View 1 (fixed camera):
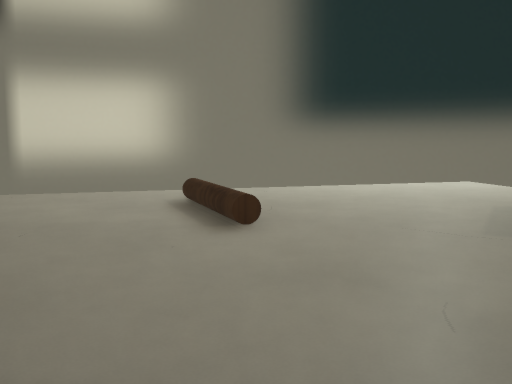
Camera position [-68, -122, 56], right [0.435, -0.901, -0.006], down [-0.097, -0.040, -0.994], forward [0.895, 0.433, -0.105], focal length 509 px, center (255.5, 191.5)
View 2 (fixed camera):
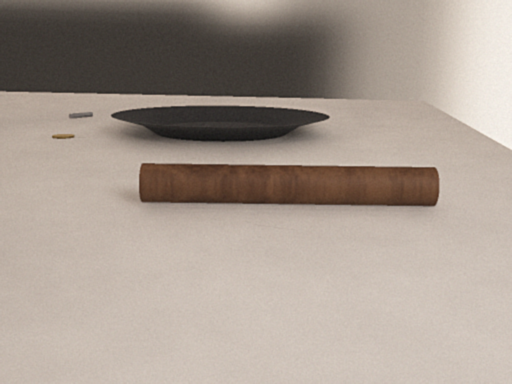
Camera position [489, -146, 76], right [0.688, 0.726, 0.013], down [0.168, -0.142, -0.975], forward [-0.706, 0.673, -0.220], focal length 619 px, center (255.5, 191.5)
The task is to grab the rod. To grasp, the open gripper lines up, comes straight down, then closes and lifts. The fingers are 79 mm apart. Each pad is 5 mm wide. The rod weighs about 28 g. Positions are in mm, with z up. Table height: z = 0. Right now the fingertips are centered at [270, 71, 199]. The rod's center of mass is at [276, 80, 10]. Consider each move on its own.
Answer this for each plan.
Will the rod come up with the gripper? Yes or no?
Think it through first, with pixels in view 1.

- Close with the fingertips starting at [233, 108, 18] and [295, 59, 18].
Open fingertips: [153, 191] and [250, 186]
Their height above the table: 18 mm
Way in: clear.
The fingers overlap it by 2 mm from their tips.
They meet a corner or a slope.
That's too steep for friction to hold.
Answer: No

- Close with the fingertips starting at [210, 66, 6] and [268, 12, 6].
Open fingertips: [183, 214] and [291, 208]
Their height above the table: 6 mm
Way in: clear.
The fingers overlap it by 14 mm from their tips.
Width at the pads: 19 mm
Once gripped, the pads press on it head-on.
Weight: about 28 g
Center of mass: [215, 197], 55 mm horizontally from the middle of where it's gripped
The pads can hold that.
Answer: Yes

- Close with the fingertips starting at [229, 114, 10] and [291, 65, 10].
Open fingertips: [142, 202] and [241, 196]
Their height above the table: 10 mm
Way in: clear.
The fingers overlap it by 10 mm from their tips.
Width at the pads: 20 mm
Once gripped, the pads press on it about 5° from head-on.
Weight: about 28 g
Center of mass: [215, 197], 3 mm horizontally from the middle of where it's gripped
The pads can hold that.
Answer: Yes

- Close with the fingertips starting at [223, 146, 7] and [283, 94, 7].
Open fingertips: [103, 204] and [204, 198]
Their height above the table: 7 mm
Way in: a finger hits the rod at [209, 183].
Answer: No

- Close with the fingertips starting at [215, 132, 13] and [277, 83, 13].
Open fingertips: [110, 198] and [212, 193]
Their height above the table: 13 mm
Way in: a finger hits the rod at [213, 184].
Answer: No
